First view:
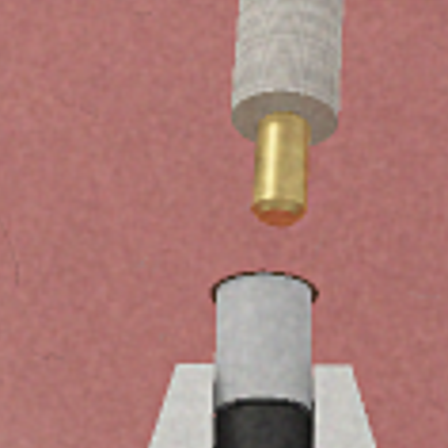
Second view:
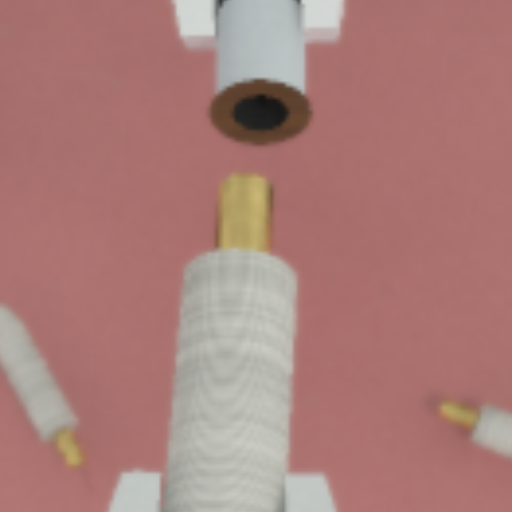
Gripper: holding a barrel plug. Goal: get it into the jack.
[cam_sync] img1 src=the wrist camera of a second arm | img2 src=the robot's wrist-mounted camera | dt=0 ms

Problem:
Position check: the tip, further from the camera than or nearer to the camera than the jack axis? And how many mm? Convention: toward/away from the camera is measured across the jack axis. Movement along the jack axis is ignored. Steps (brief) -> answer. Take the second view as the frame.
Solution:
The second view: tip at (246, 183), jack at (260, 113)
The first view: tip at (278, 218), jack at (264, 294)
Let g be the gap along the axis, d the offset away from the second view's camera, and s the offset to the right in the second view
s ≈ -1.3 mm
In the second view it looks 6.7 mm out along the axis: 0.79 g + 0.61 d = 6.7
In the first view it looks 7.5 mm out along the axis: 0.91 g - 0.41 d - 0.04 s = 7.5
Solving: g = 8.3 mm, d = 0.2 mm
=> 0.2 mm further
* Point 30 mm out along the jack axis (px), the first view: (266, 30)
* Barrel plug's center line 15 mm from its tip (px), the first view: (286, 86)
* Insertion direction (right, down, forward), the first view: [-0.01, 0.93, -0.36]
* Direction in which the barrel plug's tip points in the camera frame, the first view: [-0.06, 0.93, -0.35]
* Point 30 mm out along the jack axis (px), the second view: (259, 378)
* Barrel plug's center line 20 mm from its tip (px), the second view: (234, 363)
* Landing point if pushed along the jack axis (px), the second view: (247, 114)
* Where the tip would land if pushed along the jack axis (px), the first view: (278, 295)
